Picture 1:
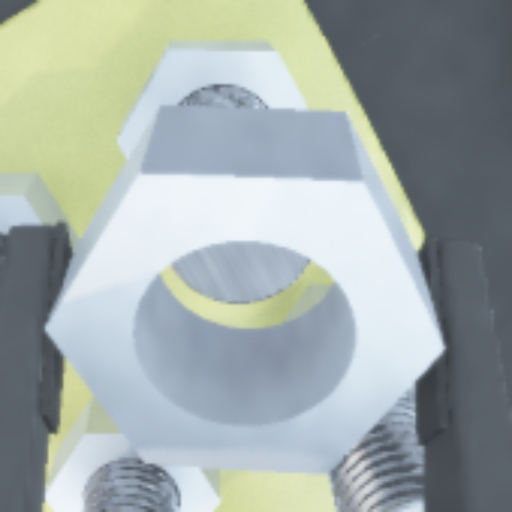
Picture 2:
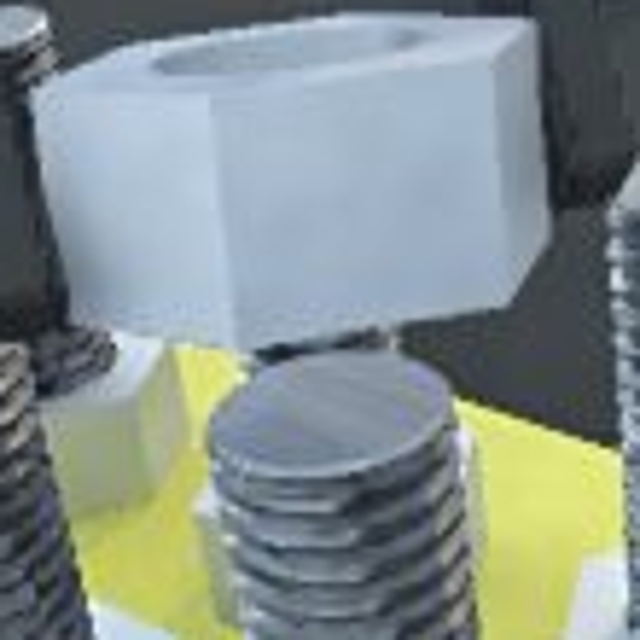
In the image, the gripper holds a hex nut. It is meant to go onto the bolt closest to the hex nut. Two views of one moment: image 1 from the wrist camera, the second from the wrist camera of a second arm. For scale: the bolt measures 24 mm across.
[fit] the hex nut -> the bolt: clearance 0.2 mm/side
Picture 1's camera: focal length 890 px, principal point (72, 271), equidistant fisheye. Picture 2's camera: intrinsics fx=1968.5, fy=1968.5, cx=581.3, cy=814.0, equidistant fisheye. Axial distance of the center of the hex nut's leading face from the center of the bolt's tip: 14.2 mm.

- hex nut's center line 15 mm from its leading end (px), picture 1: (245, 312)
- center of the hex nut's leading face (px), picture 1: (248, 248)
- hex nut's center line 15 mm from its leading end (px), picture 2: (296, 110)
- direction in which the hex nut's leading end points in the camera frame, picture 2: [0.05, 0.86, 0.51]
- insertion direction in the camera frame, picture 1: [0.12, -0.35, 0.93]
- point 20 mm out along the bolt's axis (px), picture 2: (299, 208)
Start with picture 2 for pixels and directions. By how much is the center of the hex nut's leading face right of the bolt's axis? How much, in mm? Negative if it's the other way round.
0
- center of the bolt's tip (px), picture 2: (328, 406)
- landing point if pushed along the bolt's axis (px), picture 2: (333, 417)
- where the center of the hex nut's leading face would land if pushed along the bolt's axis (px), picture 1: (241, 216)
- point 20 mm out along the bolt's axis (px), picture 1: (249, 282)
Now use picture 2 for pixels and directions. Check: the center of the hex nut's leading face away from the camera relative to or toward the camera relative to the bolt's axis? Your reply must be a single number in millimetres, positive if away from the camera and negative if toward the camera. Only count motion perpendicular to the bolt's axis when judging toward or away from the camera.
-2
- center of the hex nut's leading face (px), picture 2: (312, 278)
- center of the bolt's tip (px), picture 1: (240, 231)
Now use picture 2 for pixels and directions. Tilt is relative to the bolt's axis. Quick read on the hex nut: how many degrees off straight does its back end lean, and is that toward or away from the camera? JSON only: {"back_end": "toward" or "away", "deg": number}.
{"back_end": "away", "deg": 11}
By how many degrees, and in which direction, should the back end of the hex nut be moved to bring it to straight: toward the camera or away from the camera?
11°, toward the camera
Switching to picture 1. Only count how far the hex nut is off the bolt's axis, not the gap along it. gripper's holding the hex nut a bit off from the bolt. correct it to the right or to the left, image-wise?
to the left
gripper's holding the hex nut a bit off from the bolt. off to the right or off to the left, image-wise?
to the right
